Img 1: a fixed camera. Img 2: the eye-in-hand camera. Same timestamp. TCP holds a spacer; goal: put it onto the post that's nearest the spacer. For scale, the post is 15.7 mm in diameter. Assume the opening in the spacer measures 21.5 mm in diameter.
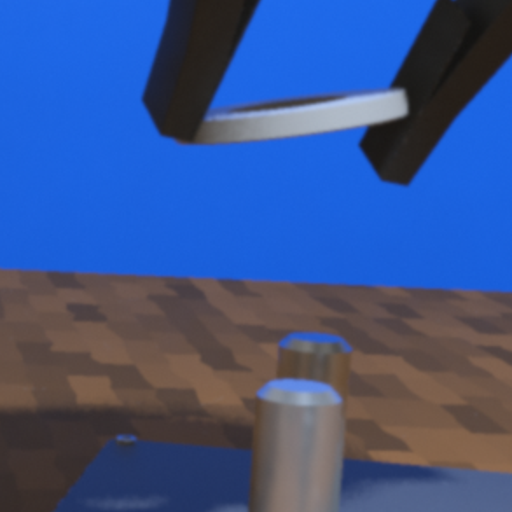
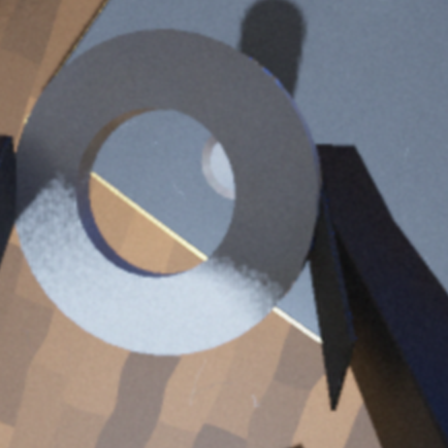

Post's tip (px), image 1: (299, 385)
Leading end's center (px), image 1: (290, 127)
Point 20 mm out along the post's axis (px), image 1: (308, 277)
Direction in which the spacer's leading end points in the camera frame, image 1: [0.12, 0.97, 0.22]
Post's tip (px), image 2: (240, 161)
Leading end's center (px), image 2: (163, 191)
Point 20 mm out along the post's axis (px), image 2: (230, 171)
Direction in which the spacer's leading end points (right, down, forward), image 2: [0.33, 0.08, 0.94]
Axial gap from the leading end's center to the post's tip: 46.7 mm
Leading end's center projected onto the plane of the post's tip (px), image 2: (208, 162)
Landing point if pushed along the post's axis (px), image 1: (271, 387)
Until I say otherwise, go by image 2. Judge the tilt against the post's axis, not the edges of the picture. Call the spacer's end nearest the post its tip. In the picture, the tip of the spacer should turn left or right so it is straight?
left
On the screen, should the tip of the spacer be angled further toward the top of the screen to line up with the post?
Yes
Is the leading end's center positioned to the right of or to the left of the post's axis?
Left
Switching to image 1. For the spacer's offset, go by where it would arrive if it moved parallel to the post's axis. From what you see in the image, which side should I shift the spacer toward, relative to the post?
The right
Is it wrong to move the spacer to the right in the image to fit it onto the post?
No
